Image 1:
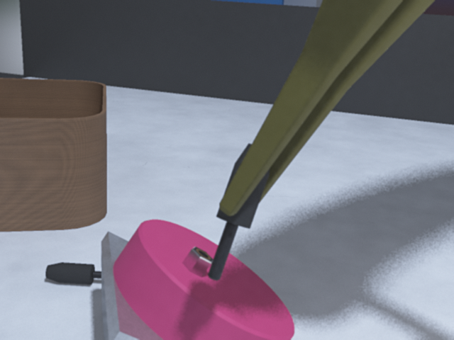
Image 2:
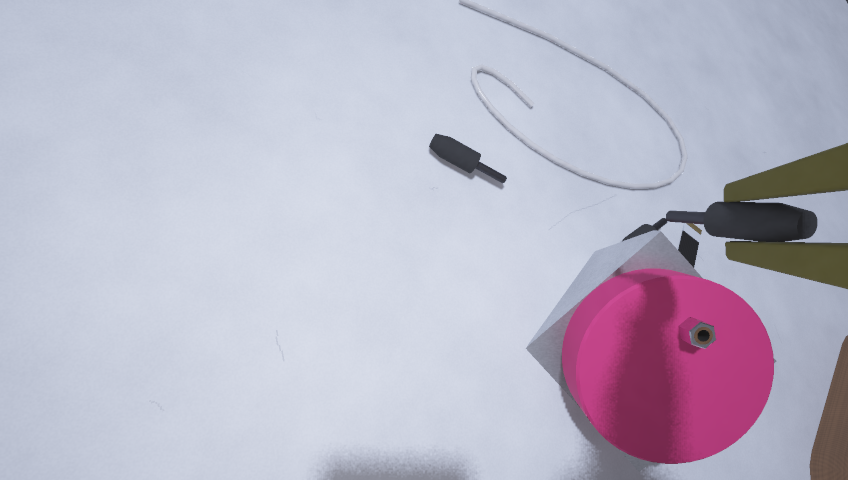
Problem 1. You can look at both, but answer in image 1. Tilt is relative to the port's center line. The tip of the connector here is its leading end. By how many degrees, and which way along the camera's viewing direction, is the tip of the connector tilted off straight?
6° toward the camera
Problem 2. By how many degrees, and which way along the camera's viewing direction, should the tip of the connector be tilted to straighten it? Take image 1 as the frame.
6° away from the camera
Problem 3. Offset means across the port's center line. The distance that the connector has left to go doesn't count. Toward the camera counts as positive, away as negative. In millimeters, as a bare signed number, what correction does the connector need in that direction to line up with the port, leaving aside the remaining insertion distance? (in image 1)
-50.3
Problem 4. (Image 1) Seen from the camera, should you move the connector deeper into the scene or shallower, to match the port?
Deeper
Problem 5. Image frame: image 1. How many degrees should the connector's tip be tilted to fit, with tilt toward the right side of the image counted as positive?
-16°
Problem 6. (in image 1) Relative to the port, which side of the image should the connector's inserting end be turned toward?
Left
